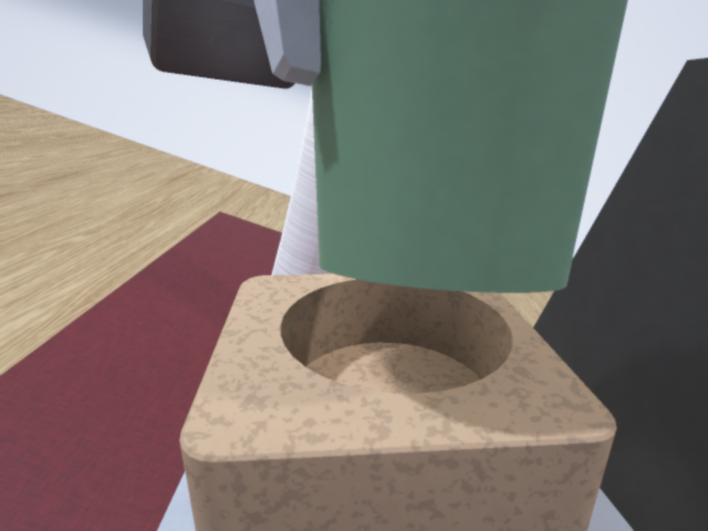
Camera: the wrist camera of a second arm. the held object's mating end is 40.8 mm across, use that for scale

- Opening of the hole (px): (394, 321)
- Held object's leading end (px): (436, 271)
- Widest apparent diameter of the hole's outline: 233 px
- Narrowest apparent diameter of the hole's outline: 115 px
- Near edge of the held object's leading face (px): (443, 290)
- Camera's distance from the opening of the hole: 9.4 cm
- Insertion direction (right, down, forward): [-0.01, 0.93, 0.37]
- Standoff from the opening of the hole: 16 mm
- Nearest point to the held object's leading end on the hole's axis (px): (397, 249)
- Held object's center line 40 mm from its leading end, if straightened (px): (458, 8)
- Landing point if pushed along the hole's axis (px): (430, 351)
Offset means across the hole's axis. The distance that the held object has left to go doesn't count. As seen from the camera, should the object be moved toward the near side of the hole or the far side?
far
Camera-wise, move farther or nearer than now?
Farther
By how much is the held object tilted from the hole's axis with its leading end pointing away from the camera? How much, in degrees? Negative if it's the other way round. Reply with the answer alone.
-15
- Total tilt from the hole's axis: 15 deg
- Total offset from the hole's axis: 13 mm
